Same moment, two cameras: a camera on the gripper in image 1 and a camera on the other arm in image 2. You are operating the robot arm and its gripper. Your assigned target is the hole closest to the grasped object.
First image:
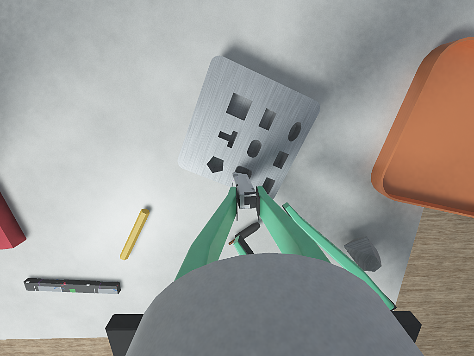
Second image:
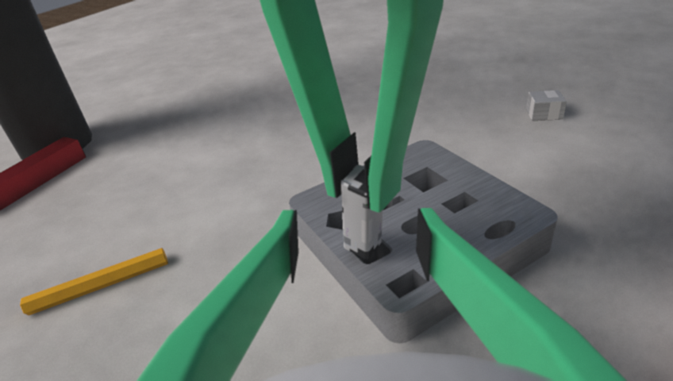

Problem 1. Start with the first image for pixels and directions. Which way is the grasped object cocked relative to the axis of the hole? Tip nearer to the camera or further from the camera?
nearer
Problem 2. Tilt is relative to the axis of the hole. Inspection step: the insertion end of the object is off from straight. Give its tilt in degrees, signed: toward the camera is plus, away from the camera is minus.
6°
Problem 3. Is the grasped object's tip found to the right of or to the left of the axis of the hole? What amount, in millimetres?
left, 3.5 mm
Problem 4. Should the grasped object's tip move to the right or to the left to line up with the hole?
right
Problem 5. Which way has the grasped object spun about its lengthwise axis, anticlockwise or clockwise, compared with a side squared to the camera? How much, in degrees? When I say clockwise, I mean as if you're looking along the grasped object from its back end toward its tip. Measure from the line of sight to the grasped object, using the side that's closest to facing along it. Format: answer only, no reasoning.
clockwise, 19°
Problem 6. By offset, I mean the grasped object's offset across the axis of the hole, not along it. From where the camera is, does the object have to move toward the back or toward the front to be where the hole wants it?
front
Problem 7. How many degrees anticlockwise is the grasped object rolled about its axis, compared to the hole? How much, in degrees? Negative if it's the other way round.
24
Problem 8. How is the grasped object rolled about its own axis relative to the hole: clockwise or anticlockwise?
anticlockwise
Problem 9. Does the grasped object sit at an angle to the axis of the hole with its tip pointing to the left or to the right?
left
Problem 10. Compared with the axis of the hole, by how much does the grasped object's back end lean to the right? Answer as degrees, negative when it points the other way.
8
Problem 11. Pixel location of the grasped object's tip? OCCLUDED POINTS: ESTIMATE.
(239, 178)
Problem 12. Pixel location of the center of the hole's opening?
(242, 175)
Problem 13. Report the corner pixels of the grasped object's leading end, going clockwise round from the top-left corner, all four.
(232, 172), (245, 172), (245, 183), (232, 184)
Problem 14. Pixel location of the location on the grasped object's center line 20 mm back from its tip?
(242, 186)
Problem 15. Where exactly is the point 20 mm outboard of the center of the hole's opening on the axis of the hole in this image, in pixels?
(242, 181)
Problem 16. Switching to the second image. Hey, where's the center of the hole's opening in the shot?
(370, 248)
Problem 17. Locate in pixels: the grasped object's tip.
(362, 244)
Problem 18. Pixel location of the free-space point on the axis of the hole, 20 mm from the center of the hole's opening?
(368, 220)
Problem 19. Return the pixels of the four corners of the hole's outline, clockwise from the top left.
(349, 246), (374, 233), (392, 250), (366, 264)
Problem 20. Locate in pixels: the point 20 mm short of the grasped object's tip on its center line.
(362, 220)
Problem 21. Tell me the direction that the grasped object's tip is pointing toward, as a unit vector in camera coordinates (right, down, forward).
[0.04, 0.70, 0.71]
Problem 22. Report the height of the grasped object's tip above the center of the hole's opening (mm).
3.2 mm
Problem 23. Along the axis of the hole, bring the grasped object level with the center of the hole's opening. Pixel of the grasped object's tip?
(363, 249)
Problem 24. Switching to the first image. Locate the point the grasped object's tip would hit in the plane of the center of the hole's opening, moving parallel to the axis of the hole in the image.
(239, 177)
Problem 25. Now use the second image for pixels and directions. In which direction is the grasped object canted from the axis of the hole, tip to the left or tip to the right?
left
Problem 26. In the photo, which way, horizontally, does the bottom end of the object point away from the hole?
Left
